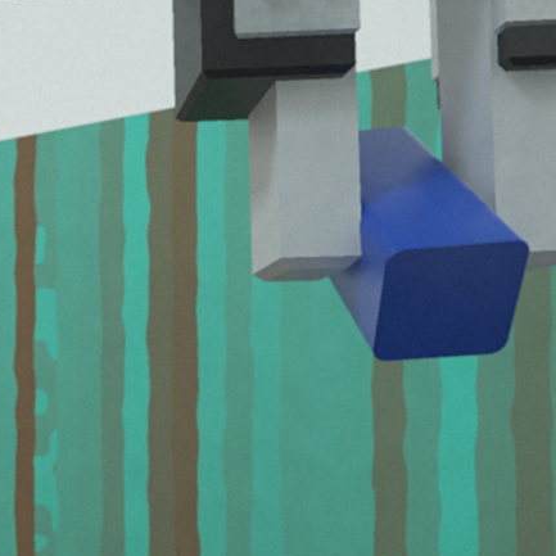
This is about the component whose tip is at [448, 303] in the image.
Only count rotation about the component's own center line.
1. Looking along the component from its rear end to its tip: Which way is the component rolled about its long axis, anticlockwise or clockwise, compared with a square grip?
Clockwise
